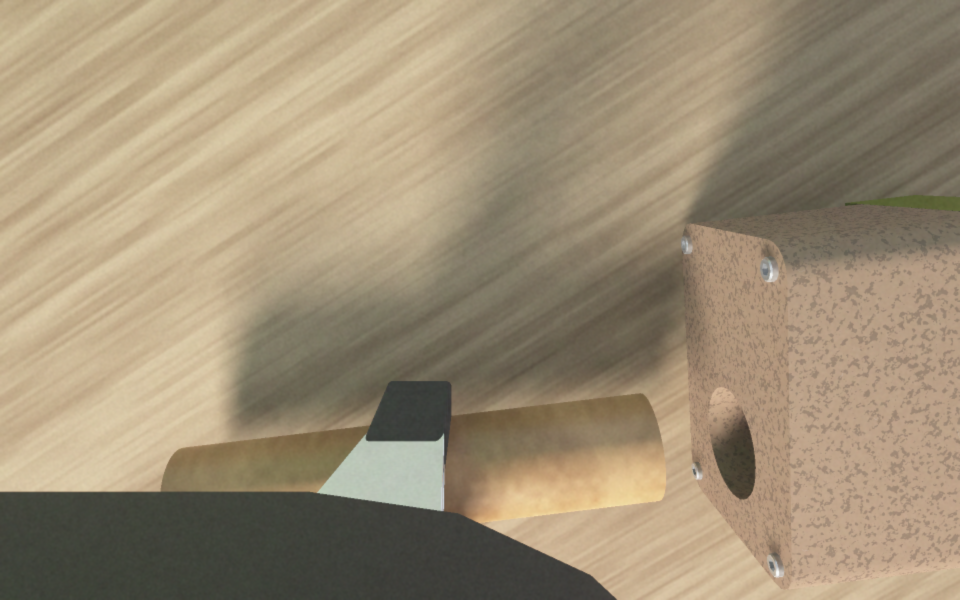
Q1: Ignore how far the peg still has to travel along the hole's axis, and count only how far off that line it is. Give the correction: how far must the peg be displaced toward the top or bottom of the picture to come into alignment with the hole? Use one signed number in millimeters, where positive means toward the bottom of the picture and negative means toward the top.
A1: +1 mm

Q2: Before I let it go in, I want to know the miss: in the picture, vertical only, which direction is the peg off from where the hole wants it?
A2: Up

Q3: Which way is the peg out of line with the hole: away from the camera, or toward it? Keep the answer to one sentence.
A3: It is out of line away from the camera.

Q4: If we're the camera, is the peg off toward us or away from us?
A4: away from us

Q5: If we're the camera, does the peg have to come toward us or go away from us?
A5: toward us
